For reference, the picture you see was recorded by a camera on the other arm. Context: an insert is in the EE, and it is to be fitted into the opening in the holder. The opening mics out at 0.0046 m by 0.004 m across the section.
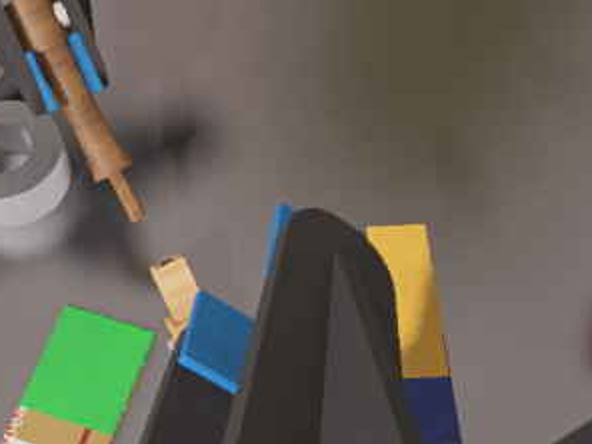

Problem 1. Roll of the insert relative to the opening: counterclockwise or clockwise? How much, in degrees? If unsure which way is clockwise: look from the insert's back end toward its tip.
Hard to tell from this view: somewhere between 40 deg clockwise and 20 deg counterclockwise. I'd look again from closer, or from another side.
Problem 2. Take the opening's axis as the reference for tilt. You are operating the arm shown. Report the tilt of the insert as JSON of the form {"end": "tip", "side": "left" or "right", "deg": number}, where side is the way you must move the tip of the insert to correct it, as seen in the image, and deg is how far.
{"end": "tip", "side": "left", "deg": 2}
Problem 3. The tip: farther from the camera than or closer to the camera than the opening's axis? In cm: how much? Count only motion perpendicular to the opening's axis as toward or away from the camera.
Hard to tell from this view: somewhere between 0.4 cm farther and 1.4 cm farther. A closer look or another angle would help.
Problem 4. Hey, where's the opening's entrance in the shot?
(166, 262)
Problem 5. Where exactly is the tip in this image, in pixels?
(139, 218)
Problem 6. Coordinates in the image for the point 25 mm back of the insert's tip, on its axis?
(92, 131)
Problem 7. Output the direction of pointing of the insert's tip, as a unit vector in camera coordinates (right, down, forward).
[0.43, 0.87, 0.24]
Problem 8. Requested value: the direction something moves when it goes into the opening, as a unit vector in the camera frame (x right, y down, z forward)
[0.39, 0.89, 0.23]
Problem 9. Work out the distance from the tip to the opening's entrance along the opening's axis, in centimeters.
1.2
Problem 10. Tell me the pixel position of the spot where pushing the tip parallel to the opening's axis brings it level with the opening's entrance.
(158, 258)
